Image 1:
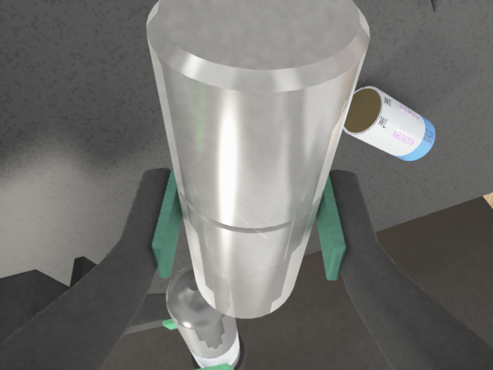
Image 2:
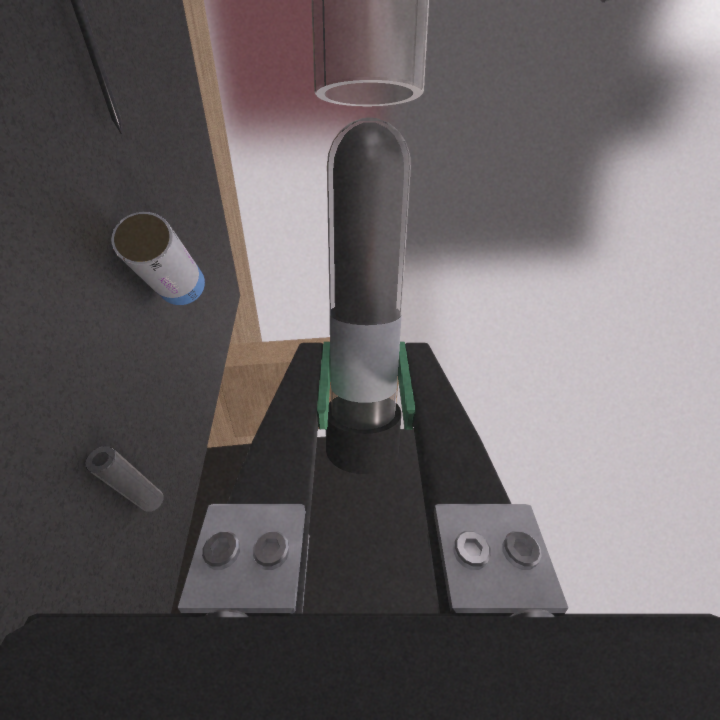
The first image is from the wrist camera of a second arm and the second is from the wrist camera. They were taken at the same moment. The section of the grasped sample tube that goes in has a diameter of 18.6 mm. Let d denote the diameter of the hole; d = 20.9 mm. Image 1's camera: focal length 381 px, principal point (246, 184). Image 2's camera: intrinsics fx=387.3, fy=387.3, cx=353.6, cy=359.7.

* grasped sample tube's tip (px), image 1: (194, 284)
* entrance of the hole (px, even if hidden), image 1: (245, 268)
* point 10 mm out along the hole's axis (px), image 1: (244, 284)
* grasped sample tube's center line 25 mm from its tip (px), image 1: (205, 314)
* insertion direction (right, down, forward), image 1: [0.02, -0.61, -0.79]
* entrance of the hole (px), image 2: (368, 94)
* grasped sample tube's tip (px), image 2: (369, 118)
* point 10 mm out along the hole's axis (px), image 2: (368, 142)
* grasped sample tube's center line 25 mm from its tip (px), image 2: (366, 241)
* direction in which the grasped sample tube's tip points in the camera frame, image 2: [0.01, -0.90, -0.43]
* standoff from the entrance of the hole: 7.1 mm
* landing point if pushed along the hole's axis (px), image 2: (370, 78)
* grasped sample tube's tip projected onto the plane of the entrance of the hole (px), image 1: (192, 272)
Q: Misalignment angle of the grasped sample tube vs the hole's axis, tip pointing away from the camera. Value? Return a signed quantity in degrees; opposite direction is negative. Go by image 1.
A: 0
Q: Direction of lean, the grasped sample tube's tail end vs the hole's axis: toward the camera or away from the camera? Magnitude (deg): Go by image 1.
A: 0 deg
